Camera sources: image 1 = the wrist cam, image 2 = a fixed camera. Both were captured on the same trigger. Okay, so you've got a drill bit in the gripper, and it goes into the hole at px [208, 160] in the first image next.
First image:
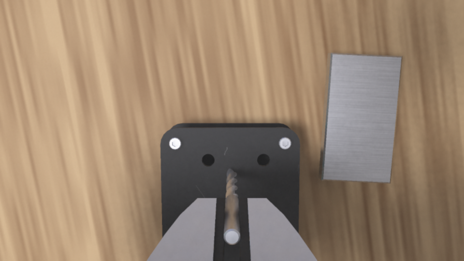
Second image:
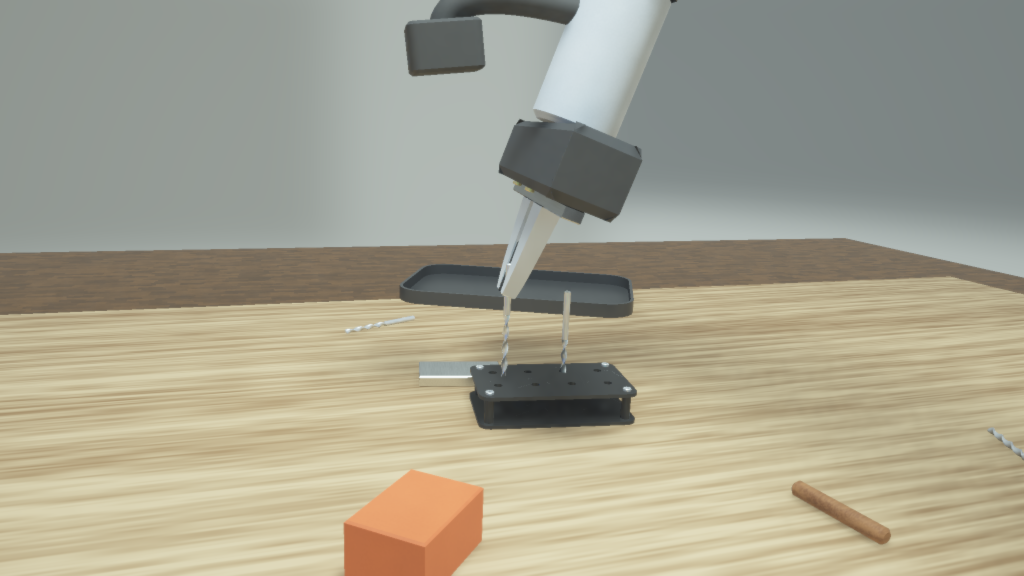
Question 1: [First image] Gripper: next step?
Move the drill bit 8.6 mm to the left and 4.1 mm toward the top of the picture. Then guide it straight in.
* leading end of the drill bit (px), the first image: [231, 172]
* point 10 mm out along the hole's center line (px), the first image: [206, 165]
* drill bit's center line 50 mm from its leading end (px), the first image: [231, 219]
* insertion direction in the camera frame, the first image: [0.00, -0.12, 0.99]
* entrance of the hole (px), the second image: [498, 385]
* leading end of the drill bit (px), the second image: [503, 375]
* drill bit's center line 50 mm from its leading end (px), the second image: [508, 285]
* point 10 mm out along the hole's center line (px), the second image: [498, 367]
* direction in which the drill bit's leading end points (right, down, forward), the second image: [-0.05, 0.97, 0.23]
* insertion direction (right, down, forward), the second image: [-0.04, 0.97, 0.23]
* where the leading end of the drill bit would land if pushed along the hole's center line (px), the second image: [503, 379]
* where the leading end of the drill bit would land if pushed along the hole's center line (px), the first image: [231, 171]
